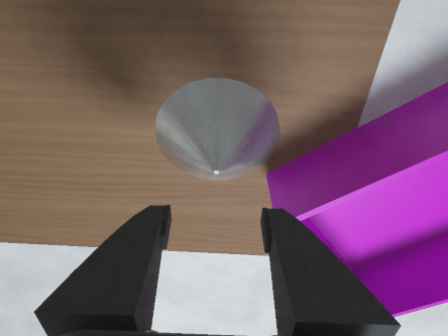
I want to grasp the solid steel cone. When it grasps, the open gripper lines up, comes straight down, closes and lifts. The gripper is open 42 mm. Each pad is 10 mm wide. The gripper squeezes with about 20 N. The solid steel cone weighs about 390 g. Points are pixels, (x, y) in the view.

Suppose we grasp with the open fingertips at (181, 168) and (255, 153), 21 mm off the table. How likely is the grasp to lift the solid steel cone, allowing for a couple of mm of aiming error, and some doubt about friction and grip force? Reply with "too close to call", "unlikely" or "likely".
unlikely
